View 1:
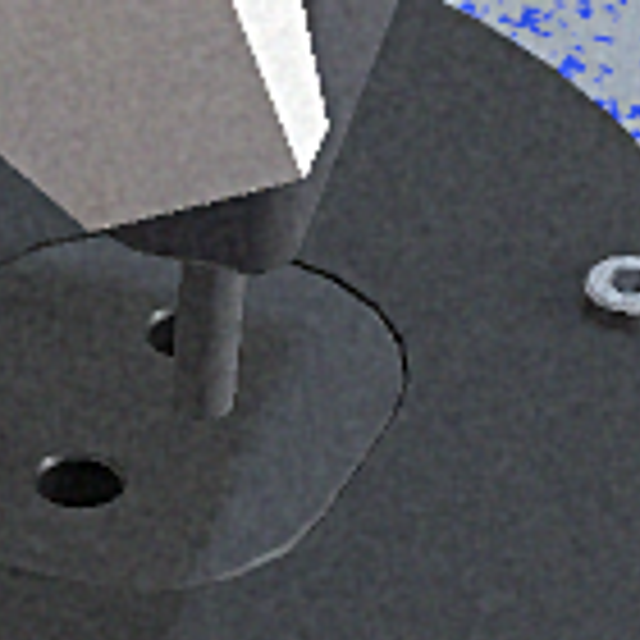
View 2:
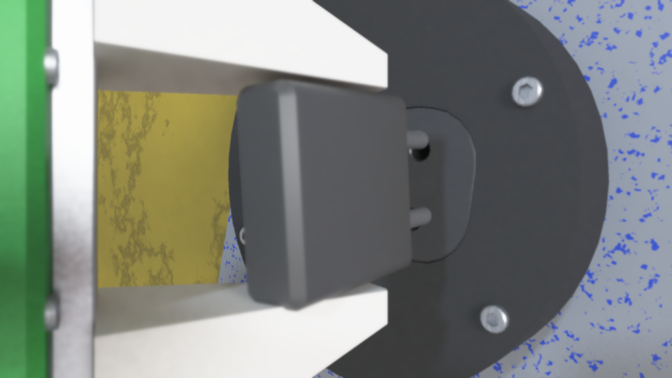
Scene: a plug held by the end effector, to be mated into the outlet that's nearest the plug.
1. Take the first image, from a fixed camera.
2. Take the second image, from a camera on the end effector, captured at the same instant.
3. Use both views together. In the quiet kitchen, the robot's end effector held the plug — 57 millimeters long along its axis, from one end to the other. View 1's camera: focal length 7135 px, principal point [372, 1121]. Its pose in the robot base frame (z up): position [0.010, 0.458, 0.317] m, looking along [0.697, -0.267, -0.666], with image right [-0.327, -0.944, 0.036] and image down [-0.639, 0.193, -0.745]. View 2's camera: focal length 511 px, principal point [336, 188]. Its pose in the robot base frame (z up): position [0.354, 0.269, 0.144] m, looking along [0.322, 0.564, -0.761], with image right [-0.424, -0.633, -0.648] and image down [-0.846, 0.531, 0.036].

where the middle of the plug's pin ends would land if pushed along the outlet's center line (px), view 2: [436, 177]
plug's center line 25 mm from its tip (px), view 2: [368, 184]
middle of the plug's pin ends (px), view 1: [234, 321]
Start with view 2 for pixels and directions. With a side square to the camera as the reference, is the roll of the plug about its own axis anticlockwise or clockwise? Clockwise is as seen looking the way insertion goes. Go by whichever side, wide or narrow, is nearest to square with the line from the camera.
clockwise
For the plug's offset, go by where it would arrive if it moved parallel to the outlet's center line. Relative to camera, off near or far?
Near
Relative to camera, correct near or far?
Far
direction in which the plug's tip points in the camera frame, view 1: [-0.09, 0.71, 0.70]
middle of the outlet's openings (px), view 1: [135, 404]
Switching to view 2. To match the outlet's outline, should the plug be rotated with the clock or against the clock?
with
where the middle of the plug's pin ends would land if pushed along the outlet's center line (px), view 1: [232, 403]
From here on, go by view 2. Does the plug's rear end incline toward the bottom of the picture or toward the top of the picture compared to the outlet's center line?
down
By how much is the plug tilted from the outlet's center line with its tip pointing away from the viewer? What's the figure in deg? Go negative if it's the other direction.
3
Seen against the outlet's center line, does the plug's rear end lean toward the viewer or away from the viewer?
toward
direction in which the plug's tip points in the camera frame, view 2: [0.60, -0.08, 0.80]
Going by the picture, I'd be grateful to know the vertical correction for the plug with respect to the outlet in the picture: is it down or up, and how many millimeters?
Down, 1.7 mm
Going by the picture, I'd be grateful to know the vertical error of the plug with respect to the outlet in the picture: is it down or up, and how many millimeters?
Up, 1.7 mm
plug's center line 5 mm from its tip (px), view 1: [240, 264]
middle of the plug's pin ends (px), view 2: [422, 177]
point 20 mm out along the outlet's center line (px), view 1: [139, 163]
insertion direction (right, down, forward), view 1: [-0.04, 0.75, 0.67]
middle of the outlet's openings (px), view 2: [415, 184]
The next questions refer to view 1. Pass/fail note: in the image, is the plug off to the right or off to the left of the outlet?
Off to the right
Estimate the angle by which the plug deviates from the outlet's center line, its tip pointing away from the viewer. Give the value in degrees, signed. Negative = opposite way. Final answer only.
3
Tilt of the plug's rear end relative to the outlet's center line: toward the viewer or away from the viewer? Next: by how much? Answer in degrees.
3° toward
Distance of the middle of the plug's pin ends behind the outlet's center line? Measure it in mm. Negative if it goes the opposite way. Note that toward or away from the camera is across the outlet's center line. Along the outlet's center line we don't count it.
0.4
